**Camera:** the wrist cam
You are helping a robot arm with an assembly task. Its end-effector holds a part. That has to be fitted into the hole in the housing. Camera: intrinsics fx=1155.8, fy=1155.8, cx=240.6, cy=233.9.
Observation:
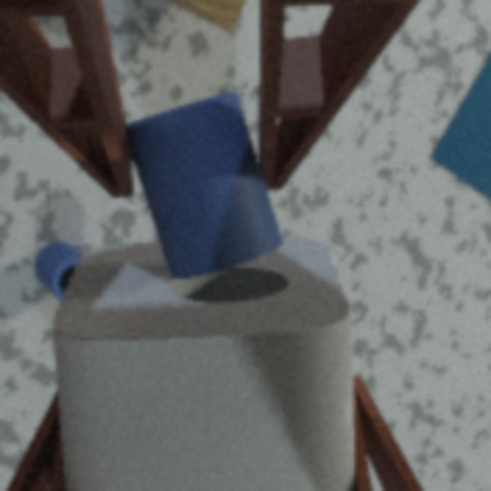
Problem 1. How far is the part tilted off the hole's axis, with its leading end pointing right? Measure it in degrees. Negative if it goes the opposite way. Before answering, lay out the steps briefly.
Leading end at (226, 259)
20 mm back along its center line: (186, 132)
If it were straight, that would be at (221, 128)
The difference has a component of 34.5 px left
At about 6.76 px/mm, that's 34.5 / 6.76 = 5.1 mm
Its tail end leans asin(5.1 / 20) = 15° that way, so its leading end points right
Answer: +15

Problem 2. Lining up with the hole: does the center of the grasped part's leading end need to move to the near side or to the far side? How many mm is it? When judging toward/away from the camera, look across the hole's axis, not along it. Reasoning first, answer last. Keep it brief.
Leading end at (226, 259), hole at (228, 284)
Gap along the axis ≈ 2.9 mm
Pushed straight in, it lands at (227, 277)
Its miss has a component of 6.5 px to the far side
Scale that way ≈ 1.88 px/mm
Offset = 6.5 / 1.88 = 3.5 mm
Answer: 3.5 mm to the near side

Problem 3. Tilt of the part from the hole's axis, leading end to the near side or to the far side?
Near side

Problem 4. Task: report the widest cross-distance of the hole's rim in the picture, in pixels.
121

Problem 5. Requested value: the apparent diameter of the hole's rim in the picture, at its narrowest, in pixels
35

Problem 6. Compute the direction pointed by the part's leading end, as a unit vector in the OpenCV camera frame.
[0.30, 0.95, 0.13]

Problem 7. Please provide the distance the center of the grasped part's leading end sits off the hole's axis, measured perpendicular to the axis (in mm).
3.5
